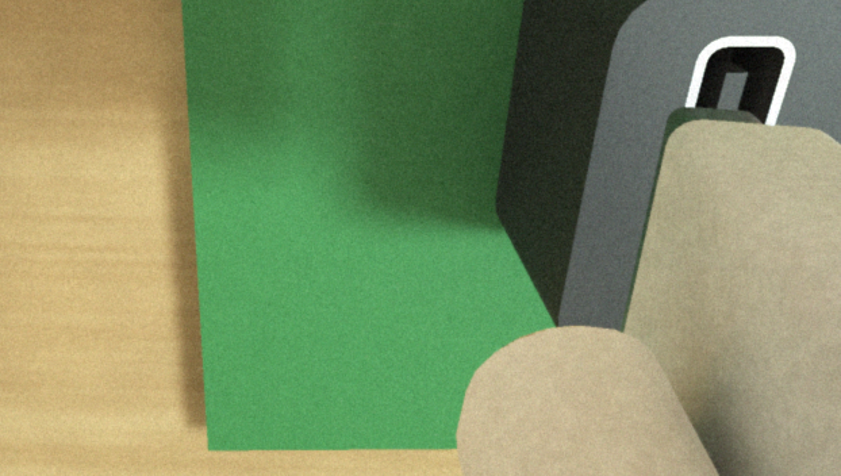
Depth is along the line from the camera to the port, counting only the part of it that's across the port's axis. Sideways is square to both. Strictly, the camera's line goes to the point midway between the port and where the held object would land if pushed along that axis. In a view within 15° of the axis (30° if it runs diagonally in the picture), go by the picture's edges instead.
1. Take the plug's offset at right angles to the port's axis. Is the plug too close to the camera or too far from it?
Too close
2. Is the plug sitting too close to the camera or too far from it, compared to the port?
Too close
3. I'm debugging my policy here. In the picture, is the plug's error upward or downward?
Downward
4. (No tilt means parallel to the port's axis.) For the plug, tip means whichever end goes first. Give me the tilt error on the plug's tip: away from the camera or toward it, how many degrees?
Away from the camera, 12°
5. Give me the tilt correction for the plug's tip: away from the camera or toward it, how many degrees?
Toward the camera, 12°
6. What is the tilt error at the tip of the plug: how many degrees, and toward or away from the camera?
12° away from the camera
